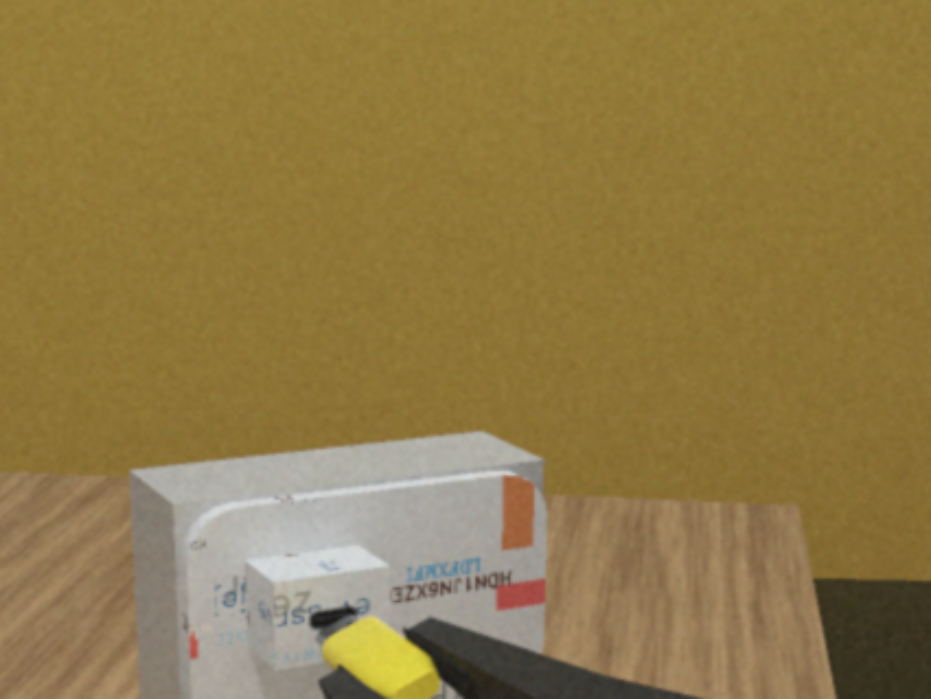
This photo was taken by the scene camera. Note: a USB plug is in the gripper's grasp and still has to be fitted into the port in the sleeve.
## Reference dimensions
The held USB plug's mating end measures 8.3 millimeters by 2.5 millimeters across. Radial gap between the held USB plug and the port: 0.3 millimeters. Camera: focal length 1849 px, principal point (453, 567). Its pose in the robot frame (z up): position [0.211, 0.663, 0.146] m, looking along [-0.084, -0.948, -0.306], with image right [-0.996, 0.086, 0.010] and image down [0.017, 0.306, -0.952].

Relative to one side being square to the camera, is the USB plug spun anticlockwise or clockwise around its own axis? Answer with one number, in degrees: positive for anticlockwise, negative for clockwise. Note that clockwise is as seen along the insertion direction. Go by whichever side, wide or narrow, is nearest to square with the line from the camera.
-26.1
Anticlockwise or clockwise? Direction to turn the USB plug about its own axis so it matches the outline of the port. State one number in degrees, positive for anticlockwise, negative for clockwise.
-21.4
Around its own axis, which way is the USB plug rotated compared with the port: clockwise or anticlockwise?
Anticlockwise
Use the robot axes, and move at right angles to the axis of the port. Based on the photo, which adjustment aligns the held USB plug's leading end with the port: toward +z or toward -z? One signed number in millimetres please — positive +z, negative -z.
2
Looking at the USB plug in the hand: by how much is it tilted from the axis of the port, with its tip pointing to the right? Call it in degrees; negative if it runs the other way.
0.0
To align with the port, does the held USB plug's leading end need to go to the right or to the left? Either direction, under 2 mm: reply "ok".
ok
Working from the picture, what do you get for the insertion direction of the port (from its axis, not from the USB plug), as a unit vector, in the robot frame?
[0.37, -0.93, 0.00]
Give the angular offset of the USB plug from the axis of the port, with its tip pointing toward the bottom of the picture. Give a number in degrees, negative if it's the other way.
0.0
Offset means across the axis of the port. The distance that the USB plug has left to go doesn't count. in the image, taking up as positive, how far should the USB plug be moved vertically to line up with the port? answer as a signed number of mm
+2 mm
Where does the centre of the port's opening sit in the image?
(332, 617)
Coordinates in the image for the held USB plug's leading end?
(335, 628)
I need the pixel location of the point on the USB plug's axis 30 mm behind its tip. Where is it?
(408, 685)
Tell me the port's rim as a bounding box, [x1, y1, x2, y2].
[309, 607, 355, 628]
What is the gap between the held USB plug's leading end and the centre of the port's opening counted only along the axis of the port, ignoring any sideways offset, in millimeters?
1 mm
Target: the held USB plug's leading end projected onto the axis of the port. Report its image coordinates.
(335, 619)
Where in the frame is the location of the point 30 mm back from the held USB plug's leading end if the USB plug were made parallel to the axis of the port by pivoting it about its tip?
(408, 685)
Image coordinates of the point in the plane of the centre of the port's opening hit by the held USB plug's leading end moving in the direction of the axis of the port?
(333, 627)
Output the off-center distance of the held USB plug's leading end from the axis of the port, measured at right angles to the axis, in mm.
2 mm
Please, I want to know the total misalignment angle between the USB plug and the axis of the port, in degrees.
0.0°
